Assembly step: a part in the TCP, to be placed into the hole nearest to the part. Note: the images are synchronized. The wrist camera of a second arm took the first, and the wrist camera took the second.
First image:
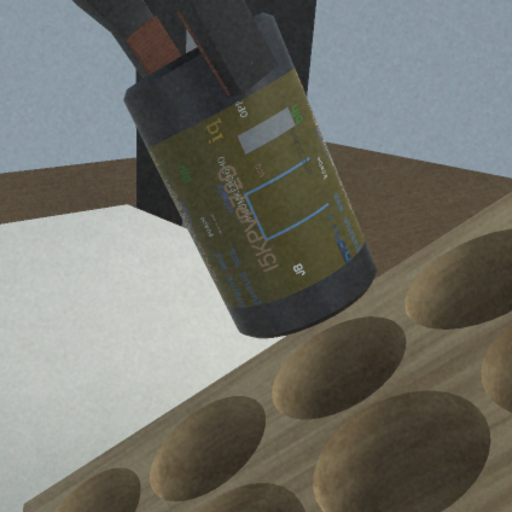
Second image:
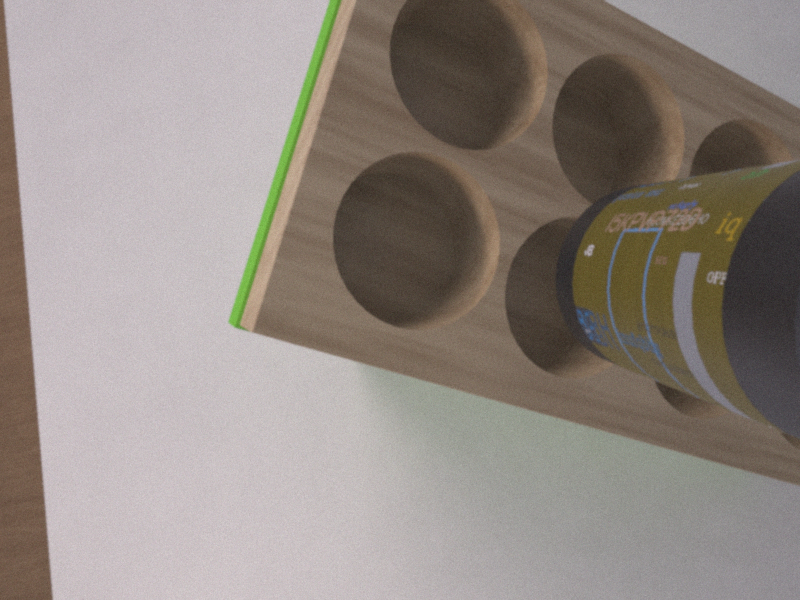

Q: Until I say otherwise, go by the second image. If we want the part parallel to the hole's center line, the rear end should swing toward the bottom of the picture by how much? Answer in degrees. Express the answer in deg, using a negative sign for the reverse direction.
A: -5

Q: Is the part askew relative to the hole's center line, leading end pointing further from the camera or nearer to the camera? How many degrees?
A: Further, 10°

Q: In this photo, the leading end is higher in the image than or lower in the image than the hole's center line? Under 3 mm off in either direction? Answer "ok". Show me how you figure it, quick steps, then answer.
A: Leading end at (637, 276), hole at (577, 297)
Gap along the axis ≈ 28.9 mm
Pushed straight in, it lands at (572, 278)
Its miss has a component of 18.5 px toward the top of the picture
Scale that way ≈ 3.31 px/mm
Offset = 18.5 / 3.31 = 5.6 mm
=> Higher

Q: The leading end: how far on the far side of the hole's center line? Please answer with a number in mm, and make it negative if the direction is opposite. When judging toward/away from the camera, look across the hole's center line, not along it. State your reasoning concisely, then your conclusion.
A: The second image: leading end at (637, 276), hole at (577, 297)
The first image: leading end at (306, 302), hole at (335, 365)
Let g be the gap along the axis, d the offset away from the second image's camera, and s the offset downward in the second image
s ≈ -5.6 mm
In the second image it looks 14.9 mm out along the axis: 0.57 g + 0.82 d + 0.02 s = 14.9
In the first image it looks 21.6 mm out along the axis: 0.84 g - 0.16 d + 0.52 s = 21.6
Solving: g = 28.8 mm, d = -1.7 mm
=> -1.7

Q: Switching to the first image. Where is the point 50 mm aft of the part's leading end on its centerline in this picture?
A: (239, 155)

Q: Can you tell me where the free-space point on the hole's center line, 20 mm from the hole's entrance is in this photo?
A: (307, 322)

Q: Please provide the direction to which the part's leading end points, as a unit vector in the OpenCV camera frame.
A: [0.46, 0.83, 0.31]

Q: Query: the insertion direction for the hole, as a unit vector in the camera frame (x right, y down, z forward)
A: [0.58, 0.71, 0.41]

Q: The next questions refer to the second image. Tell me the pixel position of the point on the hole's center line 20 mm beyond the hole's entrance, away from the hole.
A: (620, 298)

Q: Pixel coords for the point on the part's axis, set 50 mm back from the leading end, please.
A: (784, 293)

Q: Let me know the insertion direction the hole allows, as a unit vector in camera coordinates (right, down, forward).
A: [-0.32, -0.01, 0.95]

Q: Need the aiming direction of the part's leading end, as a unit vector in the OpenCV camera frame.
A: [-0.15, -0.10, 0.98]

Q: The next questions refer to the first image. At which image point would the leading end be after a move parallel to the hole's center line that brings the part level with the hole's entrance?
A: (348, 366)

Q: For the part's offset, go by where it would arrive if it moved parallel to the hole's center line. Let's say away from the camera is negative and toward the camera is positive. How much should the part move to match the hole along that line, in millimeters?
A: -4.8 mm

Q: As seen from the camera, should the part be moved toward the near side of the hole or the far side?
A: far
